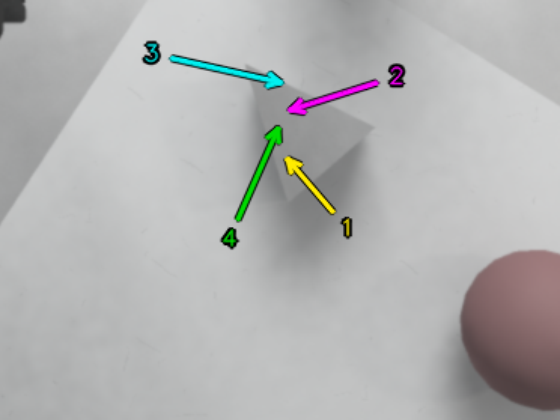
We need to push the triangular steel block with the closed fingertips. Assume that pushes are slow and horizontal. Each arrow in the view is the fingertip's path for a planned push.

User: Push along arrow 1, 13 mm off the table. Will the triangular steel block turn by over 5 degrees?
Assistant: Yes
